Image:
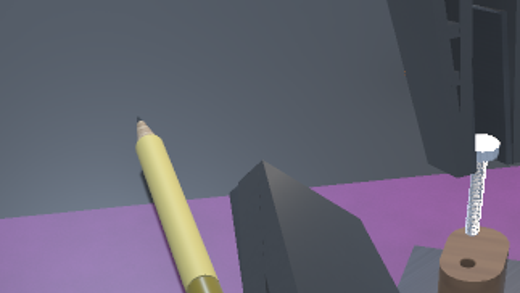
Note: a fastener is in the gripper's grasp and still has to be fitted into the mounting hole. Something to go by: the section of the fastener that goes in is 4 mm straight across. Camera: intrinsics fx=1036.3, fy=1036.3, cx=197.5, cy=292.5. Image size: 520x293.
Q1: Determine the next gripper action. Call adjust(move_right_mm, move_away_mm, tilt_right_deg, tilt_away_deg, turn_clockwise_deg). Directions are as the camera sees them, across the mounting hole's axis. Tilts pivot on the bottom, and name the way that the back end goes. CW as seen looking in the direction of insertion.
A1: adjust(-0.3, 0.5, -1, 1, 0)
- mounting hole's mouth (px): (467, 263)
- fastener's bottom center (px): (471, 232)
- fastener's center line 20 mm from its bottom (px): (478, 174)
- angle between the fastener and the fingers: 15°
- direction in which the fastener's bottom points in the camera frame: [0.07, 0.78, 0.62]
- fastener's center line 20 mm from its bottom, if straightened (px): (477, 173)
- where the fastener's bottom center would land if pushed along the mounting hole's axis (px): (468, 263)
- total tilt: 2°
